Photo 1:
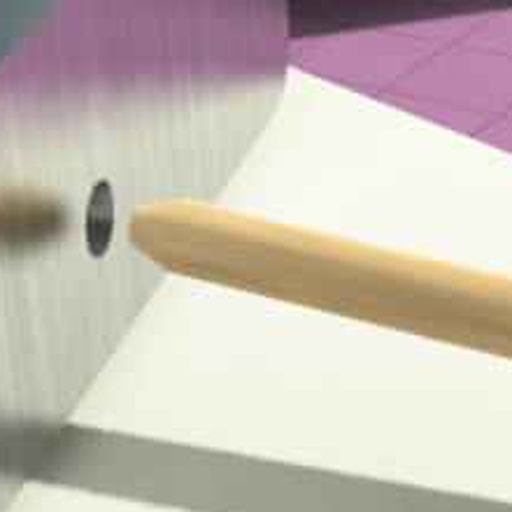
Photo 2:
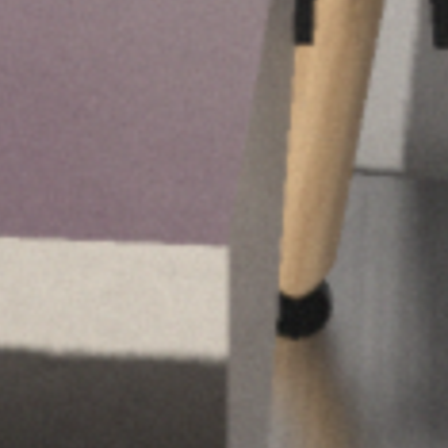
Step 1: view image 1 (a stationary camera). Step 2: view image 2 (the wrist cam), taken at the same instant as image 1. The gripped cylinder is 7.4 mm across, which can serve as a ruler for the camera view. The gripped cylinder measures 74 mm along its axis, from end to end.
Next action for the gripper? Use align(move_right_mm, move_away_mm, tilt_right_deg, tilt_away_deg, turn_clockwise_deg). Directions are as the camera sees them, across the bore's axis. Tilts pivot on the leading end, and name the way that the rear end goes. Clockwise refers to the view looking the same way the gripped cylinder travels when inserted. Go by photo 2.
align(-0.1, -0.2, -7, -4, 0)
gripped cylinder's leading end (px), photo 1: [137, 225]
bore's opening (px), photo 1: [100, 219]
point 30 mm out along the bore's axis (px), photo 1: [402, 251]
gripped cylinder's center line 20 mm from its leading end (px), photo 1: [330, 273]
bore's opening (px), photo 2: [294, 301]
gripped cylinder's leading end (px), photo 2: [295, 277]
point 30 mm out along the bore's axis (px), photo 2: [290, 119]
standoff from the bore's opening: 3.9 mm
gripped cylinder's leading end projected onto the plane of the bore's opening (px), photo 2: [295, 299]
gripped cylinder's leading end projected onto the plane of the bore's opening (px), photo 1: [100, 221]
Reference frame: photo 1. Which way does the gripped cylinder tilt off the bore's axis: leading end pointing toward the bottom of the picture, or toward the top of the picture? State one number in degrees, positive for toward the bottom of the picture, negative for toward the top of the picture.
-7
